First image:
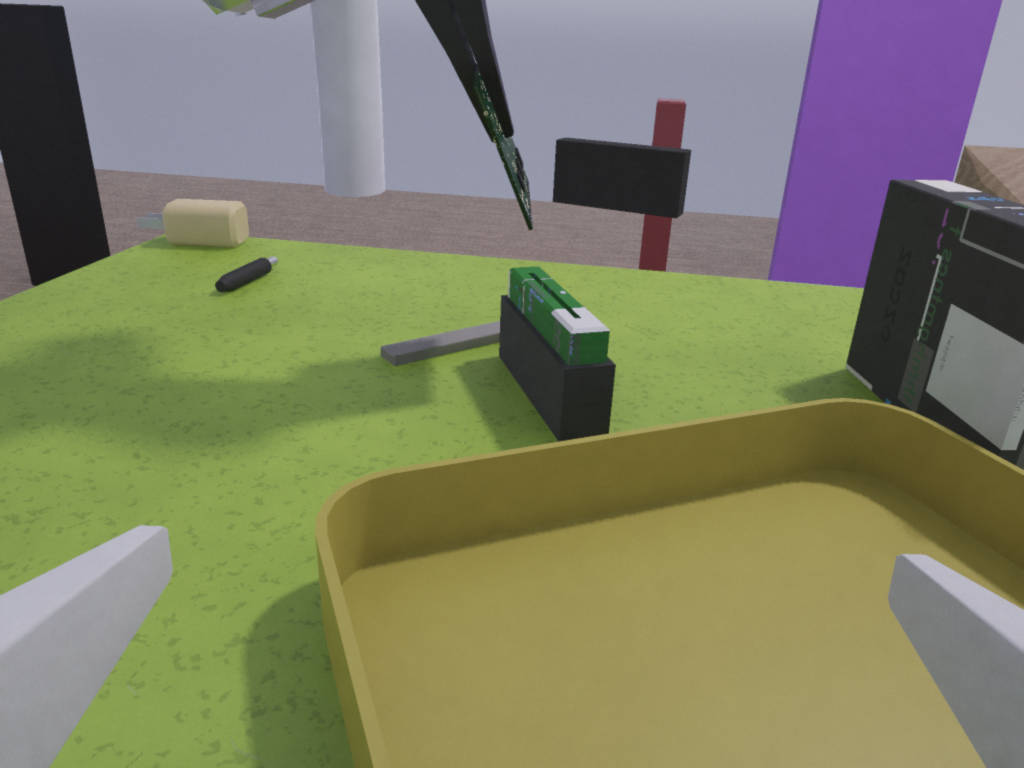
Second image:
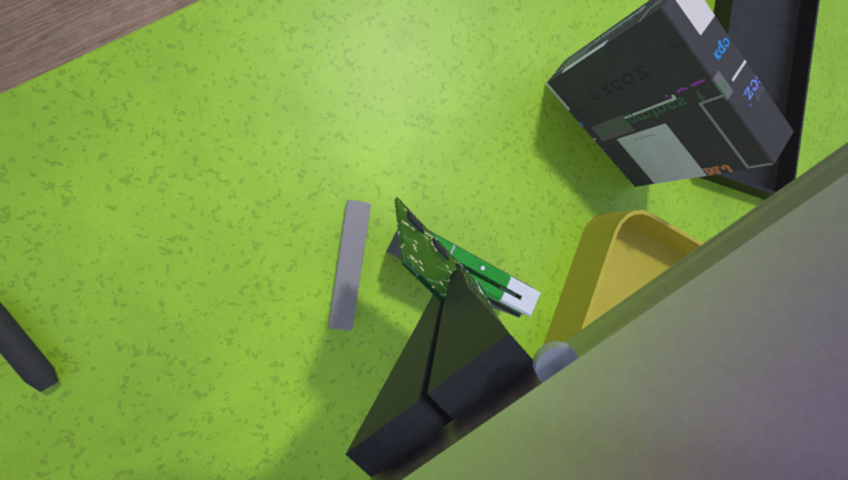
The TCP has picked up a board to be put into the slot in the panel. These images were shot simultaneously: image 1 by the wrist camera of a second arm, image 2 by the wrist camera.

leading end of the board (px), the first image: (529, 204)
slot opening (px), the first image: (552, 293)
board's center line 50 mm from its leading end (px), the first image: (482, 83)
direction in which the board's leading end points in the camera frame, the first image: [0.36, 0.78, 0.52]
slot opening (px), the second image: (479, 275)
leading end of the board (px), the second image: (440, 245)
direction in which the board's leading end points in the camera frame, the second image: [-0.11, -0.39, 0.92]
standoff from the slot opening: 26.6 mm
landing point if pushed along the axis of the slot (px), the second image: (421, 244)
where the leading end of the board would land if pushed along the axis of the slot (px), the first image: (526, 268)

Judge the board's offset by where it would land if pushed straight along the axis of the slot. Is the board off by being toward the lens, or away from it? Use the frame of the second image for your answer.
Toward the lens, 32.3 mm.

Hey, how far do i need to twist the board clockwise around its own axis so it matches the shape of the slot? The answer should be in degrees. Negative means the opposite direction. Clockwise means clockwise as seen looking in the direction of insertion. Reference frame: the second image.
-17

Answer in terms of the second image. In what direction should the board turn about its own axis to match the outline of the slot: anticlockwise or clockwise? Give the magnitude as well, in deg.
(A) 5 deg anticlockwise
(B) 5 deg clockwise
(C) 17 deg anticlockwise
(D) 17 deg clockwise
C

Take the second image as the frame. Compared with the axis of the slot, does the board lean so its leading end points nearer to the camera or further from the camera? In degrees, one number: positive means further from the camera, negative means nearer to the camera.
6

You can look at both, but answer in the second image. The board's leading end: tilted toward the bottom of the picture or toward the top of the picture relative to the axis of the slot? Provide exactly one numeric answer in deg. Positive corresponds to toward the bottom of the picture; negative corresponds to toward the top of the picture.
-24

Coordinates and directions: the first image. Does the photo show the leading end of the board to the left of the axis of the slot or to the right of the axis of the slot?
left

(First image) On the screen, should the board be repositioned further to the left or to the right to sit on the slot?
It should be repositioned further to the right.

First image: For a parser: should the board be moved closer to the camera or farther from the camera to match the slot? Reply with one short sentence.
It should be moved closer to the camera.

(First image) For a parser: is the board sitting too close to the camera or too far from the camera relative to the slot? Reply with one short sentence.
It is too far from the camera.
